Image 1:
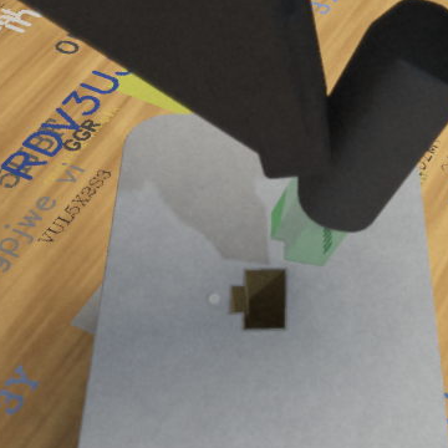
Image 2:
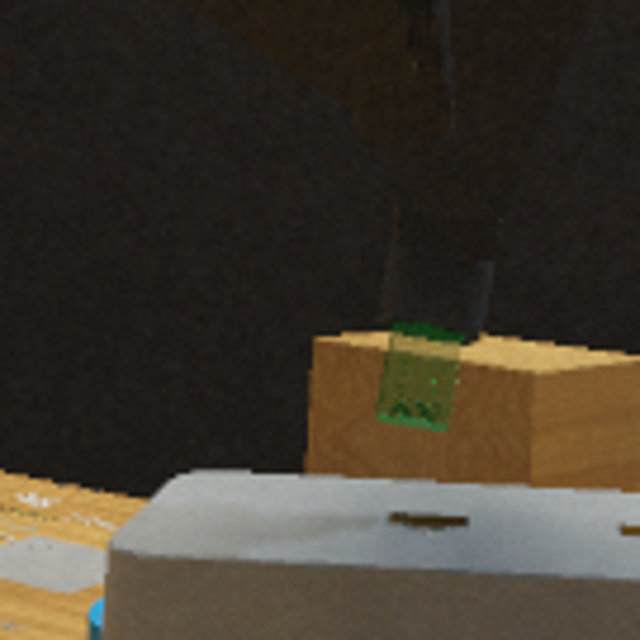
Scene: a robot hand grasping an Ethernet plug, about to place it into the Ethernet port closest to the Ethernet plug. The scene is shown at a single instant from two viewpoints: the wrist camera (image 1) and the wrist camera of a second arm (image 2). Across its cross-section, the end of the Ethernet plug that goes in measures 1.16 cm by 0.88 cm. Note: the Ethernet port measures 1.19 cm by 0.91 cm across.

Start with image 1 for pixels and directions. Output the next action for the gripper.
Swing the Ethernet plug's tail end 19° left and 8° to the far side, pivoting on its tip. Shift the Ethernet plug 6.9 mm left and 3.2 mm to the near side. Then push it straight in.
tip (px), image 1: (303, 232)
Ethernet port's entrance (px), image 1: (264, 298)
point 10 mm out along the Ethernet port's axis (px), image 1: (261, 263)
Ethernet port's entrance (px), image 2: (427, 520)
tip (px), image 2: (412, 423)
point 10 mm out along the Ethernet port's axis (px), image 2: (431, 455)
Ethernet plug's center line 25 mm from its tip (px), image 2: (439, 273)
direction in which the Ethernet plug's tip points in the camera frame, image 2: [-0.16, 0.91, -0.38]
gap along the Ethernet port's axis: 13.5 mm
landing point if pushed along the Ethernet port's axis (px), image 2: (407, 509)
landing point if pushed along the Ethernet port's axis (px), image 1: (305, 280)
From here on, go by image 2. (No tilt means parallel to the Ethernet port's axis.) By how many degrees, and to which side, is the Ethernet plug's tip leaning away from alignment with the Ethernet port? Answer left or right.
7 degrees, left
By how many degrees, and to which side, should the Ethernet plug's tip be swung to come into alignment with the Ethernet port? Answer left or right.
7 degrees, right
